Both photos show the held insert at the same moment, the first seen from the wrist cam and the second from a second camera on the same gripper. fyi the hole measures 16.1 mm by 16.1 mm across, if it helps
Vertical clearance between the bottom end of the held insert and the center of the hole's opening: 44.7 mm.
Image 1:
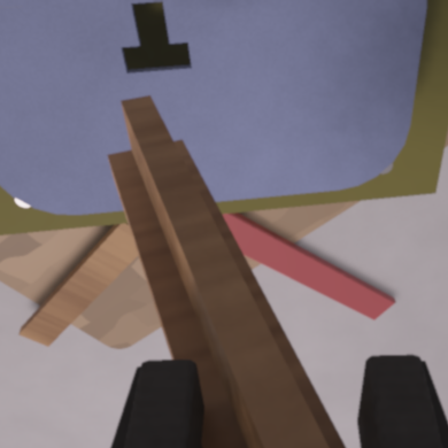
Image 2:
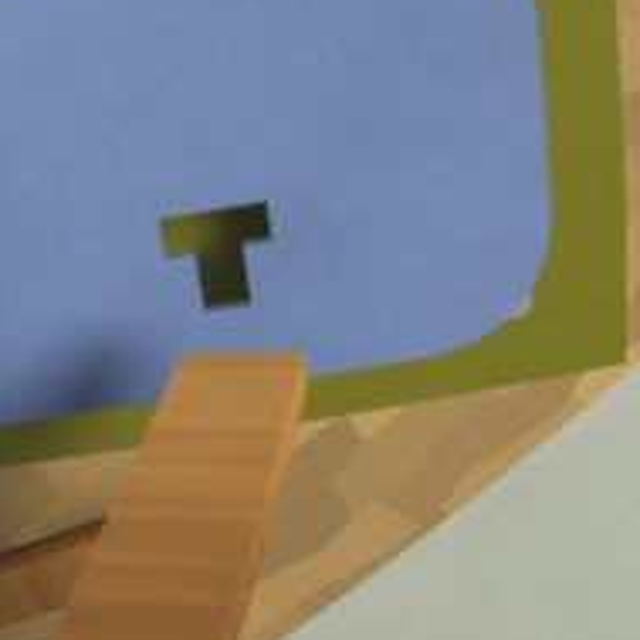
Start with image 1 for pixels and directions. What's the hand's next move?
Tilt the held insert's back end 14° left and 4° away from the camera, pivoting on its tip. Shift the held insert 0.7 mm toward the camera. Then push it straight in.
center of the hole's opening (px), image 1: [153, 38]
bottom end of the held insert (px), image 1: [142, 134]
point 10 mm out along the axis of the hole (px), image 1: [151, 54]
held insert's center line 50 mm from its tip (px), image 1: [225, 323]
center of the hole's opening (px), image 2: [220, 260]
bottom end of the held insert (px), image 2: [248, 406]
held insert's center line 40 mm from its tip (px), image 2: [169, 638]
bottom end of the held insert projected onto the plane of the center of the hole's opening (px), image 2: [220, 256]
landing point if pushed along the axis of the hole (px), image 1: [153, 41]
